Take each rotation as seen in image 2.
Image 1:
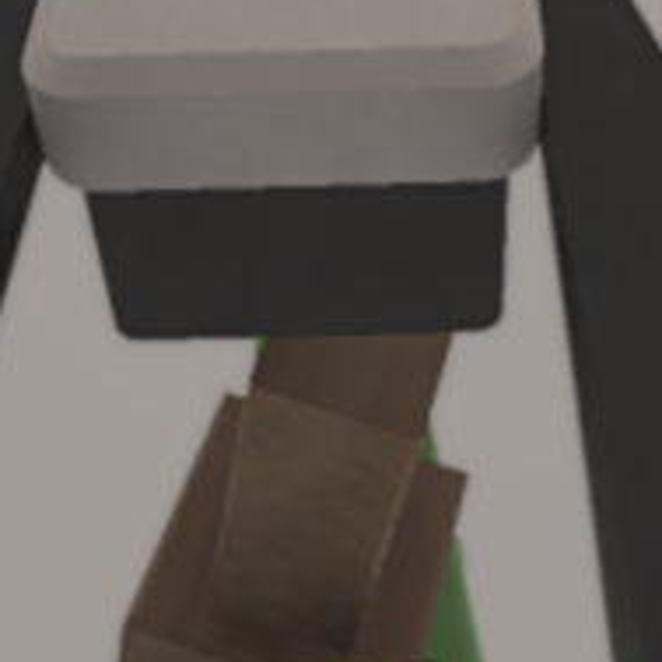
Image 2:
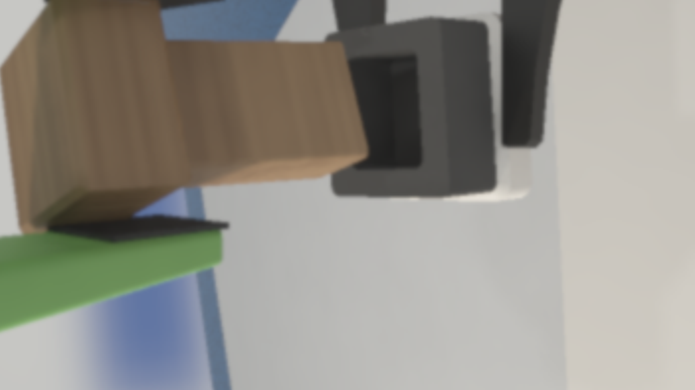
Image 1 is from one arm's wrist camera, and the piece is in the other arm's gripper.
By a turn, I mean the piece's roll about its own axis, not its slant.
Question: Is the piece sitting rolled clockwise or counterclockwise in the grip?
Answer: counterclockwise

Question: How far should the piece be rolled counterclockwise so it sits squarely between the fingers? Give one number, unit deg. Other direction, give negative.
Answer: -18
